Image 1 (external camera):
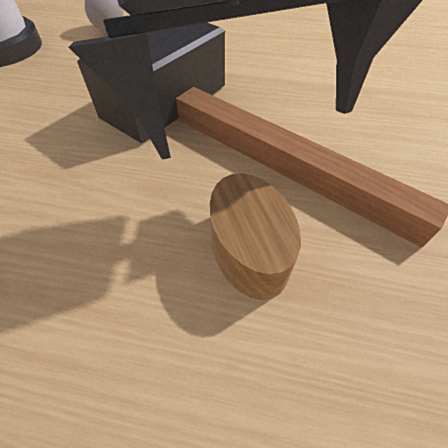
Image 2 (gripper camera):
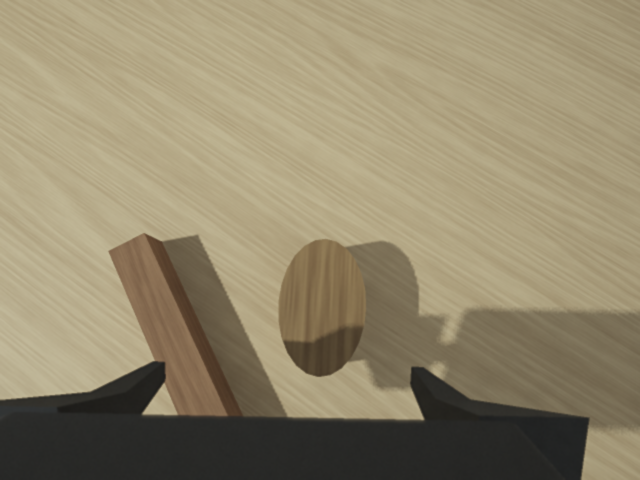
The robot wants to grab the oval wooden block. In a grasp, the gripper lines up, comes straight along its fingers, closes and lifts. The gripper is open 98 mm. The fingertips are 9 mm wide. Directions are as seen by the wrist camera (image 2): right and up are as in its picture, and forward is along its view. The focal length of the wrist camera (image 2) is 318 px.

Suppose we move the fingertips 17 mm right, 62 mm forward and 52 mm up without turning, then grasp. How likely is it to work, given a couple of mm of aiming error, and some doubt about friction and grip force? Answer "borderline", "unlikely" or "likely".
borderline

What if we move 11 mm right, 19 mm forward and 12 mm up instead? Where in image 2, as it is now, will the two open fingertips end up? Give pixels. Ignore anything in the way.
(209, 326) and (422, 331)

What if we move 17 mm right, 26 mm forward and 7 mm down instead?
(228, 361) and (431, 365)
